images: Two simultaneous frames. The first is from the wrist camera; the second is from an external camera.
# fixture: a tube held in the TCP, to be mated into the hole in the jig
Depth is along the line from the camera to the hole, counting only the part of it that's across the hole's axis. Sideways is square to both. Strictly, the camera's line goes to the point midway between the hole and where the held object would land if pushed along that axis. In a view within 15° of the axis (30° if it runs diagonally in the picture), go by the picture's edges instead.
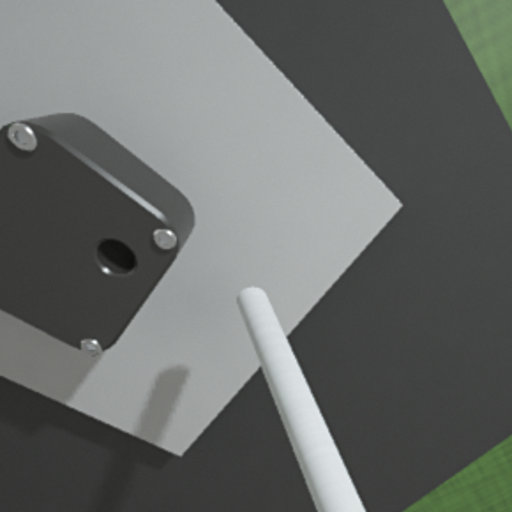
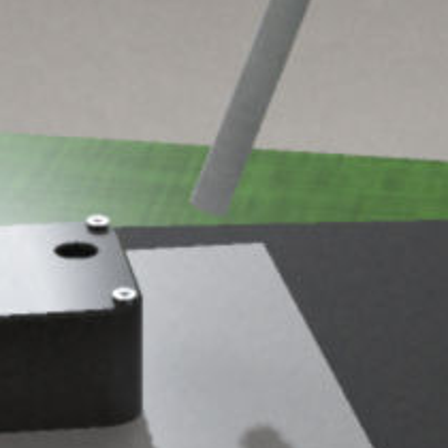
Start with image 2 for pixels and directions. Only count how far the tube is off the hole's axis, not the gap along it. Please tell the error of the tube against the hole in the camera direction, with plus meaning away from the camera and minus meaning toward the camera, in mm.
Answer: +22.8 mm
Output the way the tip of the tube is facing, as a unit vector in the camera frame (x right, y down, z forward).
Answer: [-0.32, 0.90, 0.31]
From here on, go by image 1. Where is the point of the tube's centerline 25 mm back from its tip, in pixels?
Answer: (271, 345)
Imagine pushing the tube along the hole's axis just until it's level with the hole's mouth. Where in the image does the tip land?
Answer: (252, 296)
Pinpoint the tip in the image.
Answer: (252, 300)
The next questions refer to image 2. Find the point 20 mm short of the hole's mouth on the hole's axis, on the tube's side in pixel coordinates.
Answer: (75, 181)
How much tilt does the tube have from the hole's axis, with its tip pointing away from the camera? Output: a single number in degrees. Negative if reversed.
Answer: -4
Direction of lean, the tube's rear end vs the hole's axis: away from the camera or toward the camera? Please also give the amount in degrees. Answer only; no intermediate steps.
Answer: Away, 4°
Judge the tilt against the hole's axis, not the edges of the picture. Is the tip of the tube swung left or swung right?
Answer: It's swung left.
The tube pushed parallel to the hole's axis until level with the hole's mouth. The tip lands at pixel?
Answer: (207, 218)
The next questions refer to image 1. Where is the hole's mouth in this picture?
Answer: (115, 258)
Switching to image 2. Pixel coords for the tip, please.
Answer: (208, 207)
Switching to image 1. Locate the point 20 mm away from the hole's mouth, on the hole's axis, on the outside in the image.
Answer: (94, 281)
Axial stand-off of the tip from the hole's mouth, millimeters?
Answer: 3.4 mm
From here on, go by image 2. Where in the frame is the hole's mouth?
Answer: (76, 250)
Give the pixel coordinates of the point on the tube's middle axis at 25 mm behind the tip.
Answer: (240, 125)
